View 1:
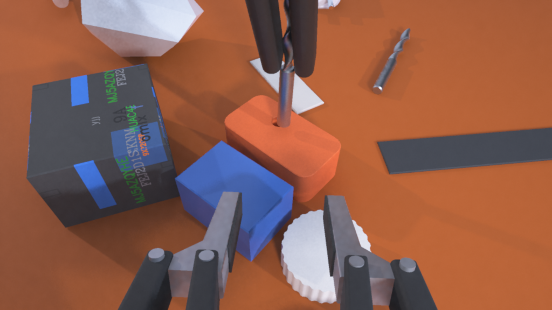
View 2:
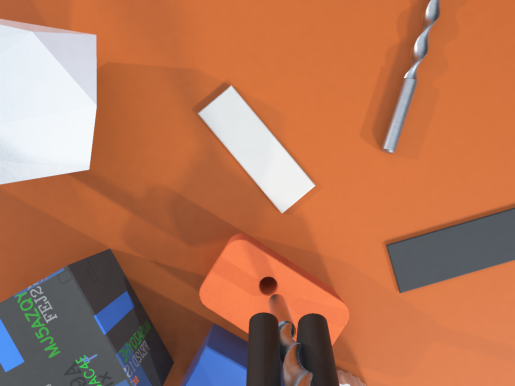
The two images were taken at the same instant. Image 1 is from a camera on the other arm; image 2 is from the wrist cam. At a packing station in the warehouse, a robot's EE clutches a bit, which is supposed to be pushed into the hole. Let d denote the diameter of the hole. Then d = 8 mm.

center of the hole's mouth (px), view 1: x=278, y=121
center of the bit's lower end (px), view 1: x=283, y=123
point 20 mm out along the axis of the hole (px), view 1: x=279, y=93
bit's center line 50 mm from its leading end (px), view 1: x=289, y=42
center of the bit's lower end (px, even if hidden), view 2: x=276, y=302
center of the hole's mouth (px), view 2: x=268, y=285
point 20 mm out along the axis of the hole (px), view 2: x=270, y=299
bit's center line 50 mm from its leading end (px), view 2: x=289, y=348
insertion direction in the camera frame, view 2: [-0.01, -0.01, 1.00]
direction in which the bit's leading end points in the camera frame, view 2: [-0.02, 0.02, 1.00]
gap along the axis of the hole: 4 mm
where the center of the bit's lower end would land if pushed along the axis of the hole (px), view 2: x=276, y=299
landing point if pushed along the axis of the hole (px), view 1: x=283, y=129
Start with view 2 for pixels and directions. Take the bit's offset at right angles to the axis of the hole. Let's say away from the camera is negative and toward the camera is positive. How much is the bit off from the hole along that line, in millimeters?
-6 mm
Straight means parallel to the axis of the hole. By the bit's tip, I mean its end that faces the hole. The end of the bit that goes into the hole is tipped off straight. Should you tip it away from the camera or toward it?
toward
